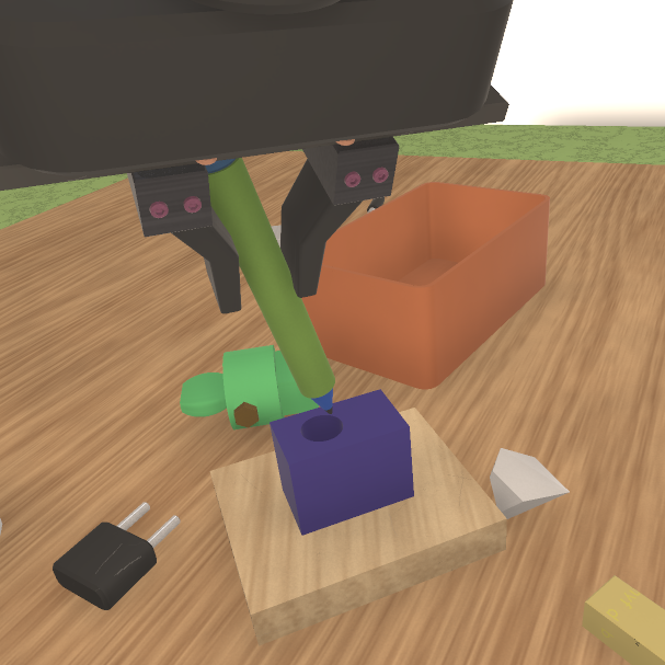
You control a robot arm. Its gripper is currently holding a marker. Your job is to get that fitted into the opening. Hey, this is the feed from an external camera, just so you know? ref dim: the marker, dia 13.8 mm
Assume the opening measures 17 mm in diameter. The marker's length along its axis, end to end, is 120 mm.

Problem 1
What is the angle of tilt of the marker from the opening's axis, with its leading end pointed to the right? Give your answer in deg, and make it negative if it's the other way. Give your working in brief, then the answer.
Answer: Leading end at [330, 412]
50 mm back along its center line: [287, 317]
If it were straight, that would be at [314, 296]
The difference has a component of 29.8 px to the left
At about 2.95 px/mm, that's 29.8 / 2.95 = 10.1 mm
Its top leans asin(10.1 / 50) = 12° that way, so its leading end points to the right
=> +12
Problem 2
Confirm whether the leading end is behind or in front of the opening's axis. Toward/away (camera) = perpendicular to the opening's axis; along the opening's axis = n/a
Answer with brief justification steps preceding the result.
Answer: Leading end at [330, 412], opening at [321, 427]
Gap along the axis ≈ 9.9 mm
Pushed straight in, it lands at [333, 433]
Its miss has a component of 7.1 px toward the viewer
Scale that way ≈ 1.56 px/mm
Offset = 7.1 / 1.56 = 4.6 mm
=> In front
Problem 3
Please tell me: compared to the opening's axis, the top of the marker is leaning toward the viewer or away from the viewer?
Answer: Toward
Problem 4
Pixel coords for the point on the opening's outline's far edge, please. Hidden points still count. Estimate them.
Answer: [320, 415]
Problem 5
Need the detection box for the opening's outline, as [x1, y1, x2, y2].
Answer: [300, 415, 343, 441]
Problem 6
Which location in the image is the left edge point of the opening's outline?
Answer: [300, 431]
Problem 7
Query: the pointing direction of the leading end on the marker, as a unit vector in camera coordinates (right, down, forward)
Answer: [0.27, 0.72, 0.64]
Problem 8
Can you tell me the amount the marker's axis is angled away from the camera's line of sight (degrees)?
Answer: 44
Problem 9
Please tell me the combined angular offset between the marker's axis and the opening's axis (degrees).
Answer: 16
